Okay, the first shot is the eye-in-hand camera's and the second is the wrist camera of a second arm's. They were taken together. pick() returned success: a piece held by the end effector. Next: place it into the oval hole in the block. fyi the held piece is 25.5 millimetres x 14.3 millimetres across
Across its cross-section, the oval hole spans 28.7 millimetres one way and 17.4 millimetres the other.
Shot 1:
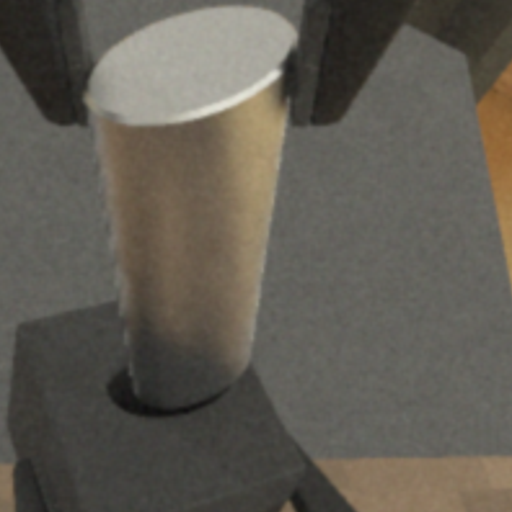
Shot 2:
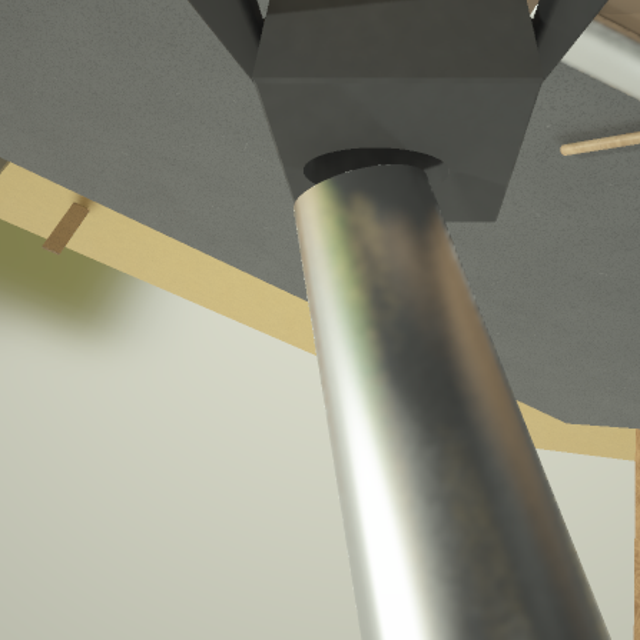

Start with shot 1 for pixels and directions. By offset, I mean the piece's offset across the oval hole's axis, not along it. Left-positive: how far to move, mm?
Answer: 3.3 mm
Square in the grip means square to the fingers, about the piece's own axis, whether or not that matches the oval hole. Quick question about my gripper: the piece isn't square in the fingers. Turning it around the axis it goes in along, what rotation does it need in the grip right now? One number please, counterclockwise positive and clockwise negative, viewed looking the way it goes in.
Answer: -25°
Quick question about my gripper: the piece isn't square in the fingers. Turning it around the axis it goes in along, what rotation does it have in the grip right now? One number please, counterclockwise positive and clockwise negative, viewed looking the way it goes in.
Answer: 25°
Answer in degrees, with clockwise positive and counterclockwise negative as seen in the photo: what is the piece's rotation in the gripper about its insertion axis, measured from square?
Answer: -25°
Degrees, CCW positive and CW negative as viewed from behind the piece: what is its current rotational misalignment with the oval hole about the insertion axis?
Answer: 2°
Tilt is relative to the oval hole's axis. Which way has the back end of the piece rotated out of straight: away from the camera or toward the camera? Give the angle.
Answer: Toward the camera, 16°
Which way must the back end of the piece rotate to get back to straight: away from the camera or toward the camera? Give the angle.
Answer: Away from the camera, 16°
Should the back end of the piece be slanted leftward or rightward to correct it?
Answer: It should be slanted rightward.
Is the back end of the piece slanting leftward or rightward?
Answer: It slants leftward.
